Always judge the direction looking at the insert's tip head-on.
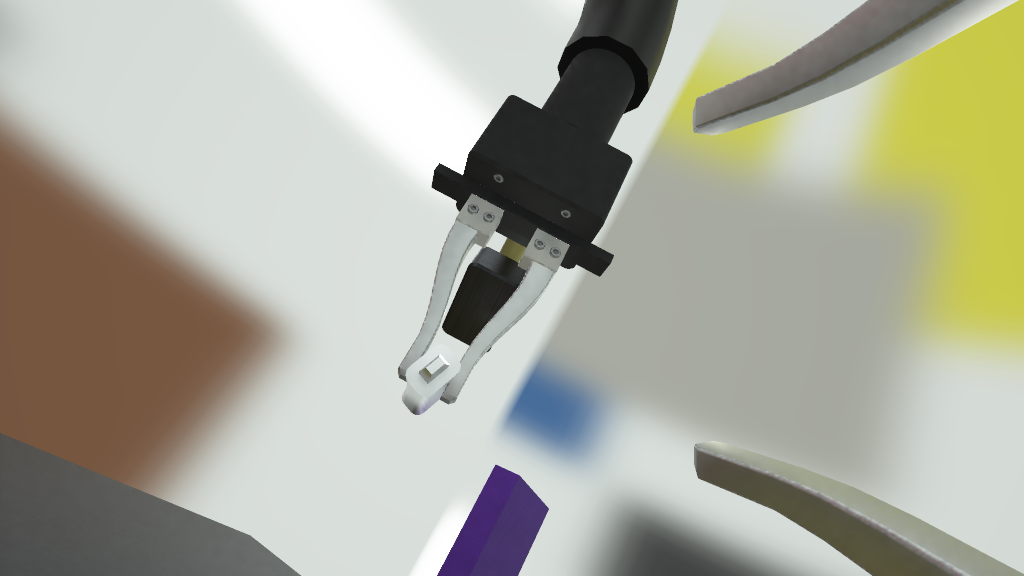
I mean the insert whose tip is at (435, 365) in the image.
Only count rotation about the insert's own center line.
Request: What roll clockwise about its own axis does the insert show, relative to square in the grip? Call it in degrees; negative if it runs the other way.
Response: 21
